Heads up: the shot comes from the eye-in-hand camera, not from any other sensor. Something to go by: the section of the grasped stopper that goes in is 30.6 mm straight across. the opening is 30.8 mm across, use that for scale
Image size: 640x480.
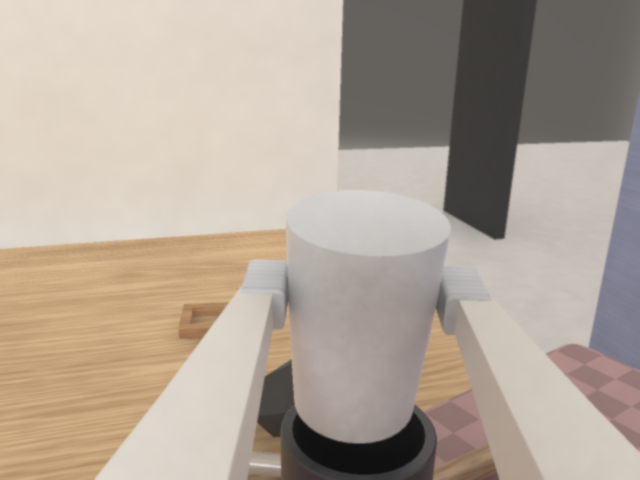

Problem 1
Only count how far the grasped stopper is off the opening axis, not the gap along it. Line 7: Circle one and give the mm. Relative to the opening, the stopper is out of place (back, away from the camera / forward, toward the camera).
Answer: Back, away from the camera, 2.4 mm
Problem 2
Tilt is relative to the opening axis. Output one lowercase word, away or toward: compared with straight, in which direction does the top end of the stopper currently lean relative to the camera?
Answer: toward
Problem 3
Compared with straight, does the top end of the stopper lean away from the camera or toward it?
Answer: toward
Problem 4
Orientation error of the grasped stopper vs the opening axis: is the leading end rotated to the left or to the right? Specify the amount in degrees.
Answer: left, 1.5 deg
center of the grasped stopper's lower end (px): [353, 398]
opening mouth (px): [358, 428]
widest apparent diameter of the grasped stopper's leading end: 119 px
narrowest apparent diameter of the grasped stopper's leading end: 79 px
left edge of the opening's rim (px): [292, 423]
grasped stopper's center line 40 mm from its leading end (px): [365, 244]
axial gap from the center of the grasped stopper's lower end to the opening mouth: 6.2 mm
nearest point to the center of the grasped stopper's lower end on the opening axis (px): [359, 405]
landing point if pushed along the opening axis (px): [352, 421]
